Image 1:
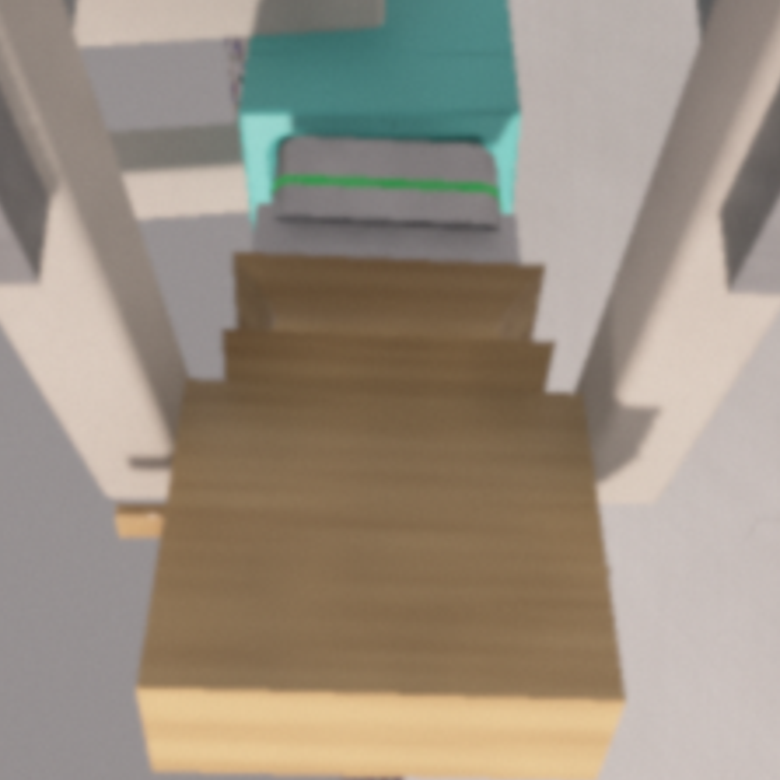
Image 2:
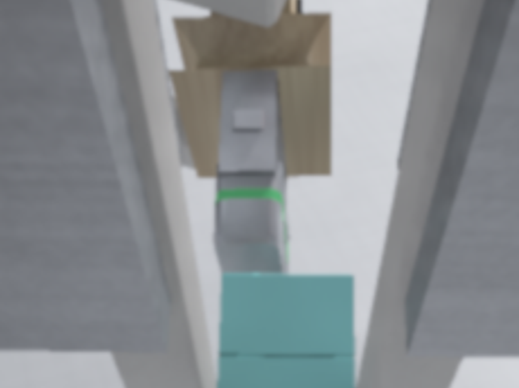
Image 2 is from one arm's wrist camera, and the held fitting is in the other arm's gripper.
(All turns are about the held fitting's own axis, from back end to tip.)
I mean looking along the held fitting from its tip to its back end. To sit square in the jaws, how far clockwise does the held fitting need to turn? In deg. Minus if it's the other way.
2
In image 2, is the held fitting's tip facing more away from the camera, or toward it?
Toward
